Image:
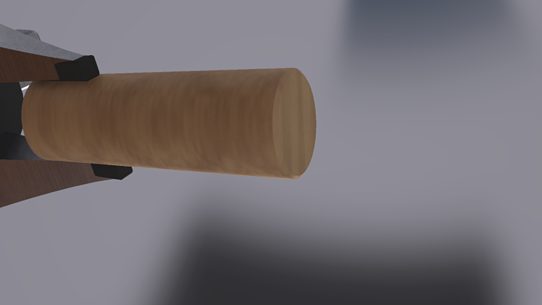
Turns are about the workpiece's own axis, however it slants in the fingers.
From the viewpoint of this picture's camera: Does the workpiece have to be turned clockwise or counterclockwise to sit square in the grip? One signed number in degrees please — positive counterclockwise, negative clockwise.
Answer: 20
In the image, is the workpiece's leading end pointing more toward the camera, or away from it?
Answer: Toward
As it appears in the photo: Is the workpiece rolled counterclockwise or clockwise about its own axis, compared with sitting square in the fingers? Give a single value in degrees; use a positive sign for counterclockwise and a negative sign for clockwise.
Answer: -20
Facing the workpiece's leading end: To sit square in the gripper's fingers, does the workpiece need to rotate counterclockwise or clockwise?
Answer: Counterclockwise
